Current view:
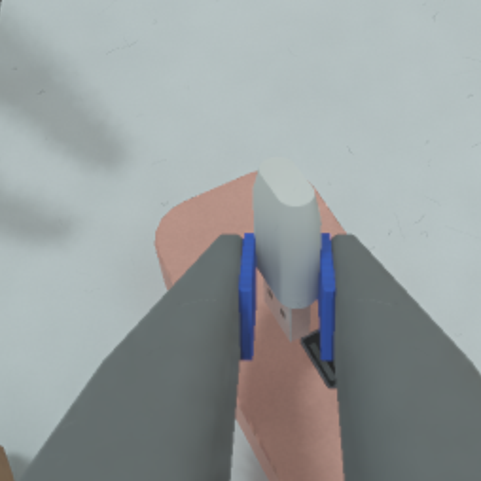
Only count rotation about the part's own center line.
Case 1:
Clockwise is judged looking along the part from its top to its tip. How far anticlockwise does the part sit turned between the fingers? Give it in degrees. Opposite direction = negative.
27
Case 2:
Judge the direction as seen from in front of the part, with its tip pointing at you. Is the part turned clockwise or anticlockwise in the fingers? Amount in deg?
clockwise, 27°
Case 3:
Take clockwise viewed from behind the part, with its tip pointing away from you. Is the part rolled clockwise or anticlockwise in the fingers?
anticlockwise
